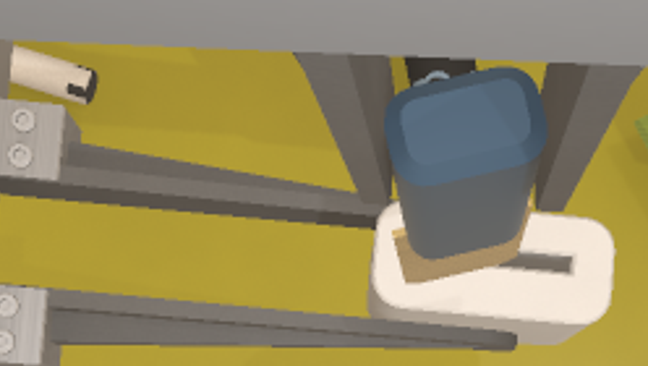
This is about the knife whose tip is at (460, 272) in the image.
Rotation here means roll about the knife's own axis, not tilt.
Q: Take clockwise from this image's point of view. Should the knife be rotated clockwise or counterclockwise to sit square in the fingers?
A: clockwise
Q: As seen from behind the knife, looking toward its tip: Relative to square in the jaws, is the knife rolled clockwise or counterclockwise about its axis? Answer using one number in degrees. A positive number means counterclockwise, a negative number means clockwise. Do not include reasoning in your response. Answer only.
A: 15.6
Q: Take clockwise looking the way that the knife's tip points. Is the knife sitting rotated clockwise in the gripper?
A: no
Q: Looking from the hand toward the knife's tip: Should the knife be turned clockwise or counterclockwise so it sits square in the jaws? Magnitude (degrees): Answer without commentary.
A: 15.6 degrees clockwise
